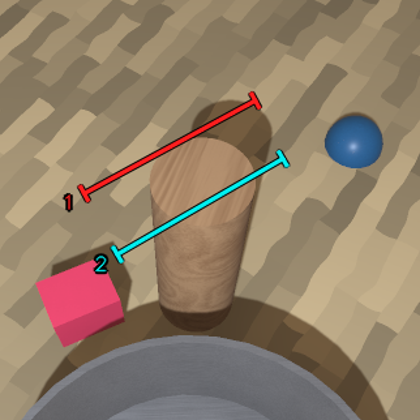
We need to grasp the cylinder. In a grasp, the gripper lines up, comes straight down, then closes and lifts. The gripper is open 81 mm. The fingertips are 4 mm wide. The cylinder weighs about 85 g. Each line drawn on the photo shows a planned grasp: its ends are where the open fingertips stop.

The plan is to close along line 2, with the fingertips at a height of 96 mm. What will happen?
It's held firmly, and lifts cleanly.
